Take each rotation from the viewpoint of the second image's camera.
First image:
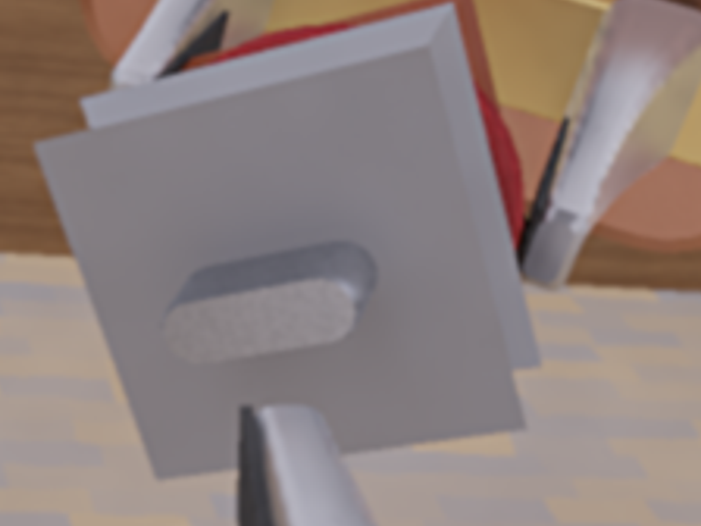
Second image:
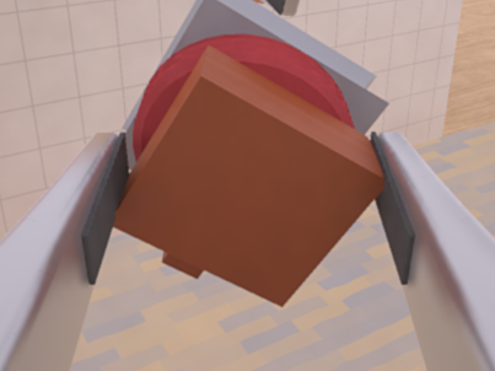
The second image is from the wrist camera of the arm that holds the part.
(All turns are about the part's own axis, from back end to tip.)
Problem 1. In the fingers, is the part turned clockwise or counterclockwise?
clockwise

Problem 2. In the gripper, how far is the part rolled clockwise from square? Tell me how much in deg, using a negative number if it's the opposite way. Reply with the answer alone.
+32
